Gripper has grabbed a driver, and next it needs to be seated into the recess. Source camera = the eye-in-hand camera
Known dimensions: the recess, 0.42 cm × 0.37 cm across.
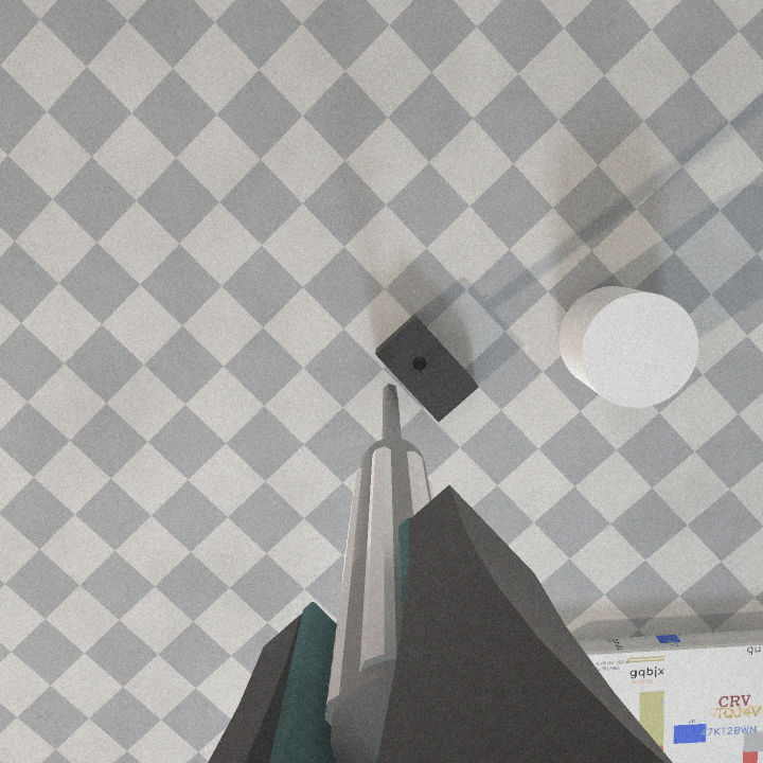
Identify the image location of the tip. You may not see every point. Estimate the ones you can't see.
[390, 390]
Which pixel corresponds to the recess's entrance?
[419, 363]
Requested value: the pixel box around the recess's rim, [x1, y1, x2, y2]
[412, 356, 426, 370]
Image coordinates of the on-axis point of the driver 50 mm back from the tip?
[391, 441]
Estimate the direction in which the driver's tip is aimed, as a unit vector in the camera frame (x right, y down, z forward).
[0.01, -0.19, 0.98]
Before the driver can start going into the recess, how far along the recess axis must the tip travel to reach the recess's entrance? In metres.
Hard to tell from nearly end-on: probably 0.0000 to 0.0120 m. A side view would settle it.
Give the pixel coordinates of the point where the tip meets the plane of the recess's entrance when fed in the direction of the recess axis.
[390, 386]
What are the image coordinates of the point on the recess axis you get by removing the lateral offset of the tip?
[420, 366]
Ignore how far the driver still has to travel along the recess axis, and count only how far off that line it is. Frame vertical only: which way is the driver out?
Toward the bottom
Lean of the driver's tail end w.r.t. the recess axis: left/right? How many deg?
0 degrees
